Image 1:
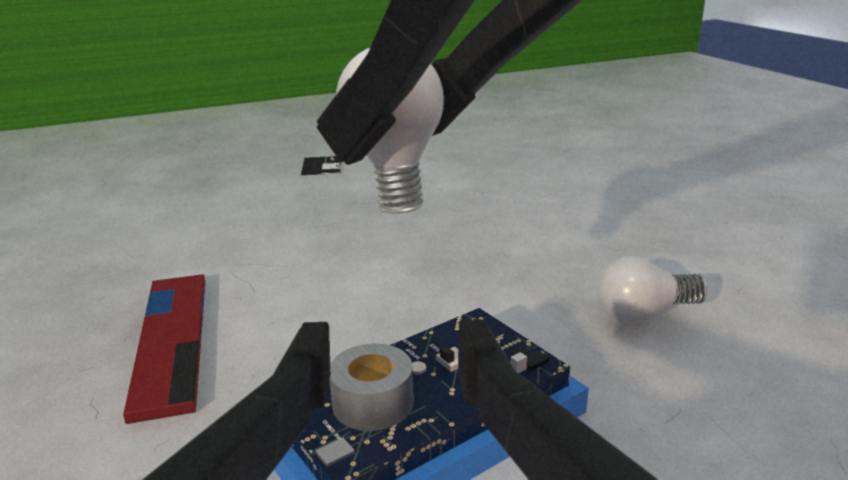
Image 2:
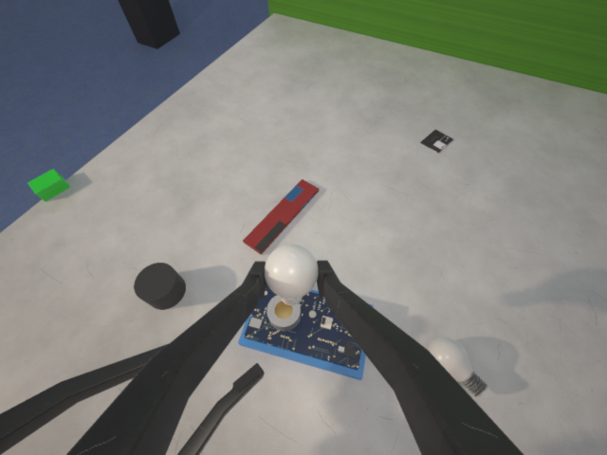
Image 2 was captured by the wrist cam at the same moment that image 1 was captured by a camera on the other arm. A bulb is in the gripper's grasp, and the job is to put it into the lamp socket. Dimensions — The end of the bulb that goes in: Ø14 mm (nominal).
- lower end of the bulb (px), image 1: (401, 206)
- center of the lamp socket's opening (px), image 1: (370, 367)
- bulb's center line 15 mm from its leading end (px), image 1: (396, 157)
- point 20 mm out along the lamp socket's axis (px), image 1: (367, 316)
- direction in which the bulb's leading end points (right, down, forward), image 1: [0.09, 0.94, 0.34]
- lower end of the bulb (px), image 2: (291, 296)
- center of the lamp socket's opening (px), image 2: (283, 309)
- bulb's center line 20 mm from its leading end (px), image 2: (291, 281)
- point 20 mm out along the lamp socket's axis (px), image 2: (281, 302)
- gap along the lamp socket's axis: 56.7 mm
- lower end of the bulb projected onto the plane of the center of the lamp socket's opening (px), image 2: (295, 319)
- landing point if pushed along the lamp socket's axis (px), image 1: (407, 362)
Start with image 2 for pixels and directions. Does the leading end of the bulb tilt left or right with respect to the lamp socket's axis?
left
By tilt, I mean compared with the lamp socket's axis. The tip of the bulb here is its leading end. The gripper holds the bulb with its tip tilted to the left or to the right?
The tip is tilted to the left.
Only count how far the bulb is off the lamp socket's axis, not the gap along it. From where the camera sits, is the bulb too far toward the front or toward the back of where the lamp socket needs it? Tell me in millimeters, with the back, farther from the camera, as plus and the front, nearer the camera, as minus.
-9.7 mm
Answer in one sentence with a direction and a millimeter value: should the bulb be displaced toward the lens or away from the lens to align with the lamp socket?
It should be displaced 9.7 mm away from the lens.
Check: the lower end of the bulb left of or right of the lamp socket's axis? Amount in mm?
7.7 mm right
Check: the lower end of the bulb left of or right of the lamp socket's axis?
right
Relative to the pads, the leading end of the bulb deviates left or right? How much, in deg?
0.0 deg
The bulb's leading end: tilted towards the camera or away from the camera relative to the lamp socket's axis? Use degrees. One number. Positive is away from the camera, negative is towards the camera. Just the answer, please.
-6.2
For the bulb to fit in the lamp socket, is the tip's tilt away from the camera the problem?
No
